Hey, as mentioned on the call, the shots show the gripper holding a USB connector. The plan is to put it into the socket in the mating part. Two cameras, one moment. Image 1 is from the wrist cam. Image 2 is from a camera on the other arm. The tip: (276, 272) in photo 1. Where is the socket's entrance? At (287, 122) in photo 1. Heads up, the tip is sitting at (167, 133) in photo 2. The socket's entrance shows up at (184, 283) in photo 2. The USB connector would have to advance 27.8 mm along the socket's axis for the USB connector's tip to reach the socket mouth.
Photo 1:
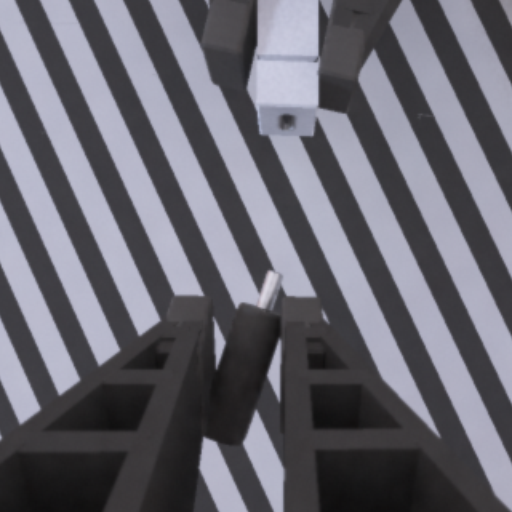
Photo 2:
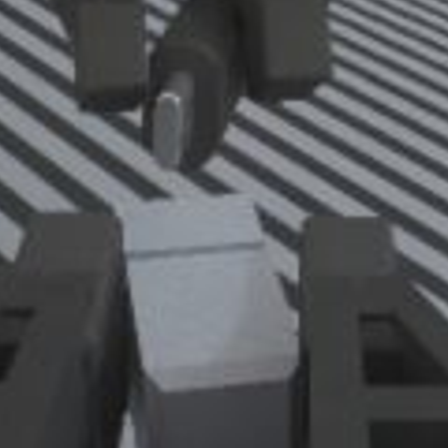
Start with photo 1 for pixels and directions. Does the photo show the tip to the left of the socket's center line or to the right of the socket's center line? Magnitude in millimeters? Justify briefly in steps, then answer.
Tip at (276, 272), socket at (287, 122)
Gap along the axis ≈ 27.8 mm
Pushed straight in, it lands at (278, 122)
Its miss has a component of 8.9 px left
Scale that way ≈ 5.45 px/mm
Offset = 8.9 / 5.45 = 1.6 mm
=> 1.6 mm left
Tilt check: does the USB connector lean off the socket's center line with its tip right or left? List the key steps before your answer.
Tip at (276, 272)
20 mm back along its center line: (240, 378)
If it were straight, that would be at (274, 385)
The difference has a component of 34.8 px left
At about 5.67 px/mm, that's 34.8 / 5.67 = 6.1 mm
Its tail end leans asin(6.1 / 20) = 18° that way, so its tip points right
=> Right
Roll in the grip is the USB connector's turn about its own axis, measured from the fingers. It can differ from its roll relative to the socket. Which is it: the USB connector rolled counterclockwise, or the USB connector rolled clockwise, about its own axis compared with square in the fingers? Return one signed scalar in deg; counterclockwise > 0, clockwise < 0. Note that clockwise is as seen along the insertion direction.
4
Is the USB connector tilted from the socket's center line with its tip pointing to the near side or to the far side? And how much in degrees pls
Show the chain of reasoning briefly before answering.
If it were straight, the USB connector would be seen about 84° from end-on
It's seen about 88° from end-on
Its tail end leans 88 - 84 = 4° to the far side, so its tip points to the near side
=> 4° to the near side
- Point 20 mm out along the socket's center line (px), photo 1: (285, 229)
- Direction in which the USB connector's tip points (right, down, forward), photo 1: [0.31, -0.95, 0.05]
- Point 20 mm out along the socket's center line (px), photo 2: (158, 170)
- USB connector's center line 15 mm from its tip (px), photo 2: (195, 80)
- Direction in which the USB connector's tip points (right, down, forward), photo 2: [-0.09, 0.42, -0.90]
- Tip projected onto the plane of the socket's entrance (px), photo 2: (204, 282)
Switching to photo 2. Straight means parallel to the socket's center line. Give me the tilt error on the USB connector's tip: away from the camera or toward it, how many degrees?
Toward the camera, 7°
